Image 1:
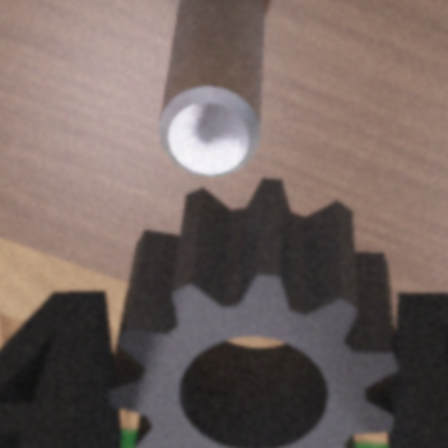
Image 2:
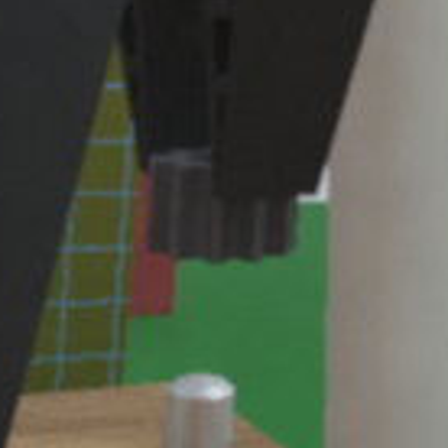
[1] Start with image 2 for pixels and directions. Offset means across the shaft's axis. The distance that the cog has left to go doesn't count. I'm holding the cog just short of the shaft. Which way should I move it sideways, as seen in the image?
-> Left.

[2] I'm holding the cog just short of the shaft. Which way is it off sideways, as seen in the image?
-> Right.

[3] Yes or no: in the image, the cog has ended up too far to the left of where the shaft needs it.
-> No

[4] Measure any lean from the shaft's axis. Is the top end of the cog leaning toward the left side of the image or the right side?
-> Left side

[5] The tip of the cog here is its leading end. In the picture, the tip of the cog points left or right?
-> right

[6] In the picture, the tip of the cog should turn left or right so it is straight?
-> left

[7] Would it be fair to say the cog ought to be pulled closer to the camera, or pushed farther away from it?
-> pulled

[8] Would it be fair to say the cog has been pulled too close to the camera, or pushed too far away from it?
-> pushed

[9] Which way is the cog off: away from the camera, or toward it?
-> away
